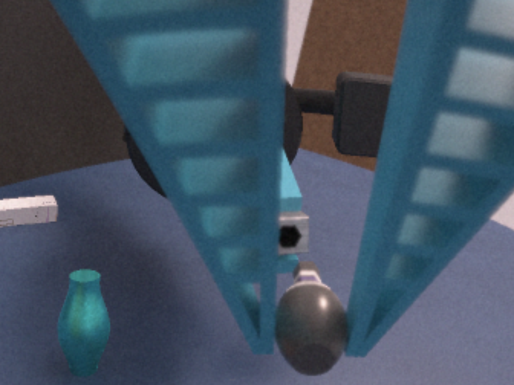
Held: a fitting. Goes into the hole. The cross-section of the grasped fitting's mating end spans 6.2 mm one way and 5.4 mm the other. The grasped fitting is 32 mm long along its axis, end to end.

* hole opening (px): [288, 236]
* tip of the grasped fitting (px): [306, 269]
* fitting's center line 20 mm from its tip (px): [310, 321]
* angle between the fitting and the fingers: 73.2 degrees
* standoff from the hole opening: 16 mm
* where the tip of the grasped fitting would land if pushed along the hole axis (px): [288, 252]
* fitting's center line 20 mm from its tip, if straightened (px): [333, 296]
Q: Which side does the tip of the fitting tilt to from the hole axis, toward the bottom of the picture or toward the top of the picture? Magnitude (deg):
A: 17.2 degrees up
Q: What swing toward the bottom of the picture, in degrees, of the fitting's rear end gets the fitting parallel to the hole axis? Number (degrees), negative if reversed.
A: -17.2
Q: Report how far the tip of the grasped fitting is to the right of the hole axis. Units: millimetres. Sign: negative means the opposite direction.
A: 0
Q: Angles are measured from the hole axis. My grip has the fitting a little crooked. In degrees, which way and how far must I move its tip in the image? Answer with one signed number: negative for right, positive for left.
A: 12.5°
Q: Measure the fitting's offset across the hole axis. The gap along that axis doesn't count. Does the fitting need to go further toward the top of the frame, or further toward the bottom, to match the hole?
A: Further toward the top
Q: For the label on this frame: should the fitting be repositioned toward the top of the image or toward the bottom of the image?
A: Top
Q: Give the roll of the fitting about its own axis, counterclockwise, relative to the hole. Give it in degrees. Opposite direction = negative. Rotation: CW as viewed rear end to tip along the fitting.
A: 1.5
